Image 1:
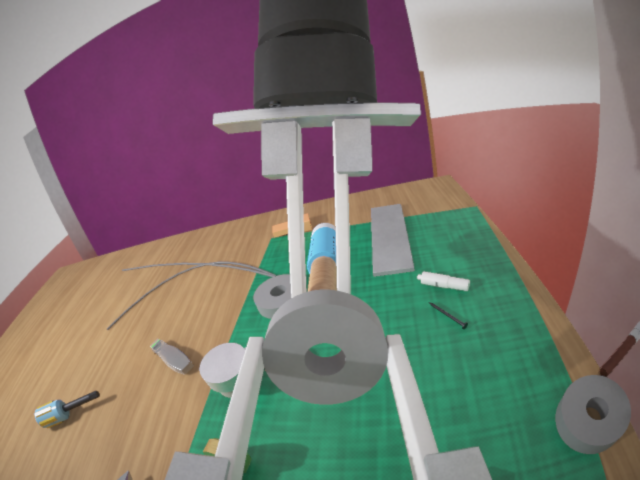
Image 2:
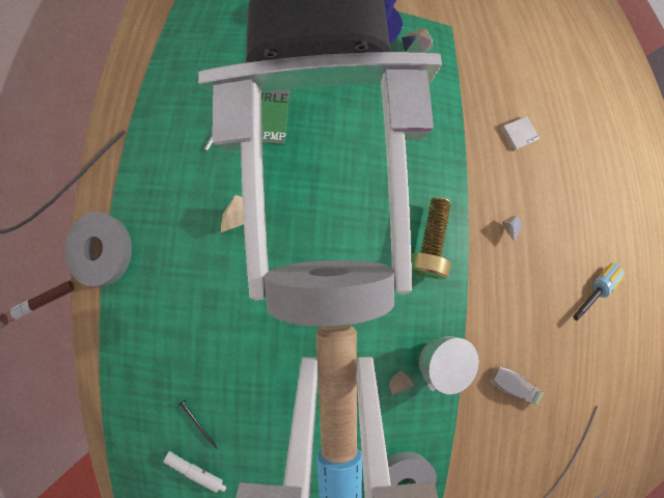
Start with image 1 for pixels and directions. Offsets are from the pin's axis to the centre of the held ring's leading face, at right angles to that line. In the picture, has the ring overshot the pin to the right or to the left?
It has overshot to the right.
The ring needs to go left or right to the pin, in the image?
Left
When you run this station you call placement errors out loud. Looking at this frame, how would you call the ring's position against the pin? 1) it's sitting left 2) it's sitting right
2
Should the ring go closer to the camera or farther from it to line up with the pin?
Closer
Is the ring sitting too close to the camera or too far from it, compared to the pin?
Too far
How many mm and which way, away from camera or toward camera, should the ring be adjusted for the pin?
2 mm toward the camera.
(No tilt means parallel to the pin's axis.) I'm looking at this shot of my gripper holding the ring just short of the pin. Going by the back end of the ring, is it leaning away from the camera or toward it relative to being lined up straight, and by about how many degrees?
Toward the camera, 4.2°
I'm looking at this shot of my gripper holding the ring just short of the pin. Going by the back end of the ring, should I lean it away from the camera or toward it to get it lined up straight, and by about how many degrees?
Away from the camera, 4.2°
